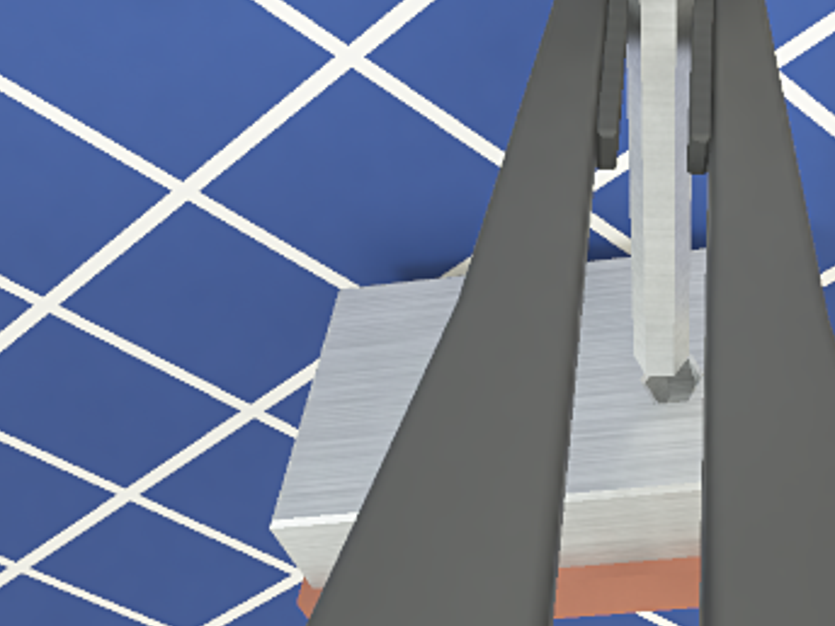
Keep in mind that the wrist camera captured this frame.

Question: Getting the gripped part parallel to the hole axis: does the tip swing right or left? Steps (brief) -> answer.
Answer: Tip at (661, 357)
50 mm back along its center line: (660, 103)
If it were straight, that would be at (578, 110)
The difference has a component of 79.9 px right
At about 8.31 px/mm, that's 79.9 / 8.31 = 9.6 mm
Its back end leans asin(9.6 / 50) = 11° that way, so its tip points left
Answer: Right

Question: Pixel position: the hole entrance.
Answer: (672, 377)

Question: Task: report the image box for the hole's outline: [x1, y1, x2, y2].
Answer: [645, 354, 698, 400]

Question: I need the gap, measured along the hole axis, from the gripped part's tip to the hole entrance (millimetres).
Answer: 4.6 mm

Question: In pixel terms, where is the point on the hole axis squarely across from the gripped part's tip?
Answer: (665, 358)

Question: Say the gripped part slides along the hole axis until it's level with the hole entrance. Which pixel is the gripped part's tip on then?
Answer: (667, 376)
